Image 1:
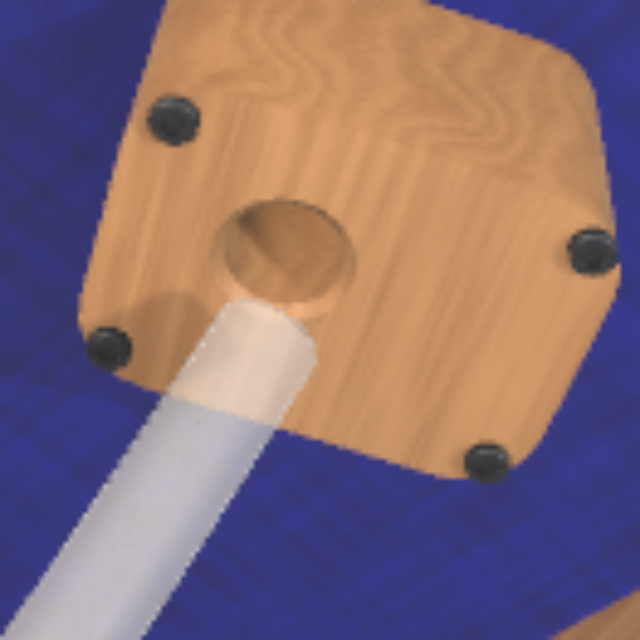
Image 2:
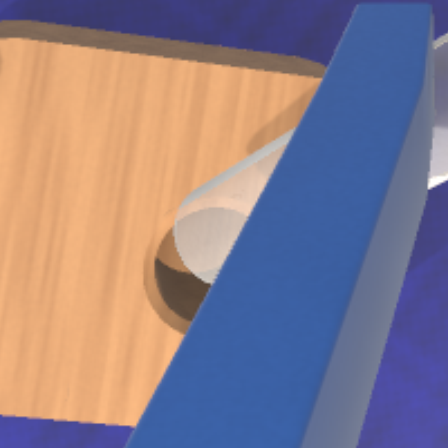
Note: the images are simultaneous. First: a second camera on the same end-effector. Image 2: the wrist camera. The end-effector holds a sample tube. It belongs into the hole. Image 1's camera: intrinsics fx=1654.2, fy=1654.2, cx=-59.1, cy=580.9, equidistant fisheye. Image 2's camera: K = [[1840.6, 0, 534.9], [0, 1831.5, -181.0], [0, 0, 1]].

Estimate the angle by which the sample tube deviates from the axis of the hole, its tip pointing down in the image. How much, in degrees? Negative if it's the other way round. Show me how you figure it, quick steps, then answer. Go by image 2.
Tip at (219, 235)
10 mm back along its center line: (254, 216)
If it were straight, that would be at (225, 249)
The difference has a component of 29.9 px up in the image
At about 8.11 px/mm, that's 29.9 / 8.11 = 3.7 mm
Its tail end leans asin(3.7 / 10) = 22° that way, so its tip points down in the image
Answer: 22

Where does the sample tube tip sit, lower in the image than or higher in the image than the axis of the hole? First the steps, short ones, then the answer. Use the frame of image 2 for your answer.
Tip at (219, 235), hole at (215, 268)
Gap along the axis ≈ 7.7 mm
Pushed straight in, it lands at (215, 225)
Its miss has a component of 42.4 px up in the image
Scale that way ≈ 7.59 px/mm
Offset = 42.4 / 7.59 = 5.6 mm
Answer: higher

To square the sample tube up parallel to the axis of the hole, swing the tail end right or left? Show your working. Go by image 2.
Tip at (219, 235)
10 mm back along its center line: (254, 216)
If it were straight, that would be at (225, 249)
The difference has a component of 28.9 px right
At about 8.14 px/mm, that's 28.9 / 8.14 = 3.6 mm
Its tail end leans asin(3.6 / 10) = 21° that way, so its tip points left
Answer: left
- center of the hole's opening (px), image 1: (283, 261)
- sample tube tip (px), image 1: (272, 331)
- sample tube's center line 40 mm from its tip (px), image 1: (107, 585)
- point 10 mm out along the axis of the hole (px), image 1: (276, 306)
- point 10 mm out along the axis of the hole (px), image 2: (220, 282)
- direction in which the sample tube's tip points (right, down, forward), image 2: [-0.55, 0.41, 0.73]
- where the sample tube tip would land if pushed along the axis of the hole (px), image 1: (278, 296)

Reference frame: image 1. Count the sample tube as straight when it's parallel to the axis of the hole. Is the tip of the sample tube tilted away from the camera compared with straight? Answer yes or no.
no

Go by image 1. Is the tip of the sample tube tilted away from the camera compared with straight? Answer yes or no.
no
